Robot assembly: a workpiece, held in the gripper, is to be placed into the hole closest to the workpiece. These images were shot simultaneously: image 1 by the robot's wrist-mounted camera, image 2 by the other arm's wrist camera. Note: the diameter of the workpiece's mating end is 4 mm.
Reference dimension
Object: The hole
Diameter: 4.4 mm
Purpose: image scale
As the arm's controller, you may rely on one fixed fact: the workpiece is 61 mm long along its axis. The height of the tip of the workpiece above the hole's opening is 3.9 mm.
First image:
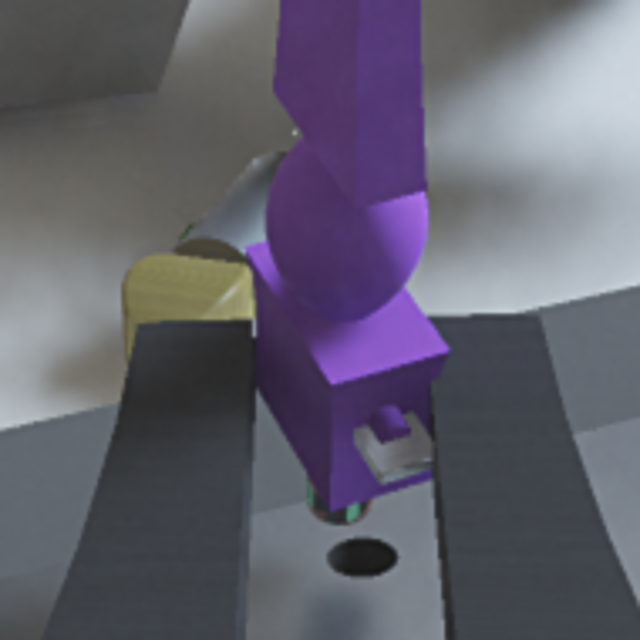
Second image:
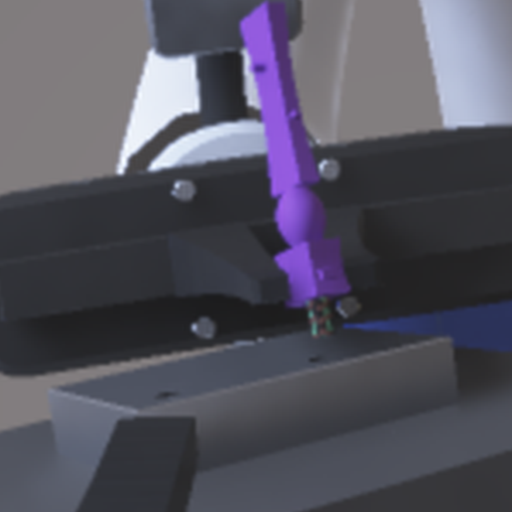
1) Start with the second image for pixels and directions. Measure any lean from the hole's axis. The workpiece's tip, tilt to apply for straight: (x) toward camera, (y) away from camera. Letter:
y
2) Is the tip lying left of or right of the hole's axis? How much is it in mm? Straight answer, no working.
1.3 mm right
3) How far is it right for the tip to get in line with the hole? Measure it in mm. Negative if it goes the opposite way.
-1.3
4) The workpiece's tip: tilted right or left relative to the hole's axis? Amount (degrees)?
3 degrees right
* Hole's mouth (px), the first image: (362, 557)
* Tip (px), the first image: (340, 502)
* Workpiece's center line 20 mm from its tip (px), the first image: (345, 242)
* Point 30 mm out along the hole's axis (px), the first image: (354, 94)
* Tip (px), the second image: (324, 335)
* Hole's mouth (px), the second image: (320, 358)
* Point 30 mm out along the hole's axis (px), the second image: (297, 190)
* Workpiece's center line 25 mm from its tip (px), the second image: (297, 199)
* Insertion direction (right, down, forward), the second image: [0.12, 0.97, 0.20]
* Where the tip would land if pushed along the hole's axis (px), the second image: (327, 357)
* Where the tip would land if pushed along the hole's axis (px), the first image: (341, 557)
